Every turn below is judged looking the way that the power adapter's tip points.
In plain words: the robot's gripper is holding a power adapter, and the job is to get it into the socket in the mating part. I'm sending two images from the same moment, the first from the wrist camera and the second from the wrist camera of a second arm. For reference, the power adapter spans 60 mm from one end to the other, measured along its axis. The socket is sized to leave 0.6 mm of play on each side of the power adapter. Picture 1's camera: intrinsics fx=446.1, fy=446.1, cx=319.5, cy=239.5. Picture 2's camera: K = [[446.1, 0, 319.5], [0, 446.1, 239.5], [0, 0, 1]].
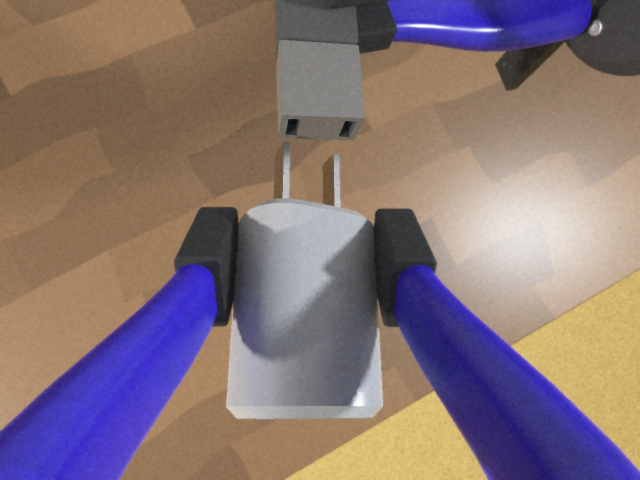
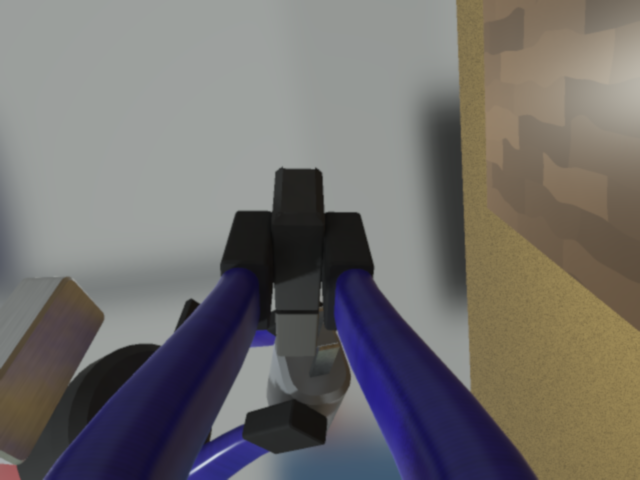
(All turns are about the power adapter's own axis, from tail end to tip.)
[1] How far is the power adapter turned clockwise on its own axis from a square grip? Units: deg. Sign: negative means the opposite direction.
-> 23
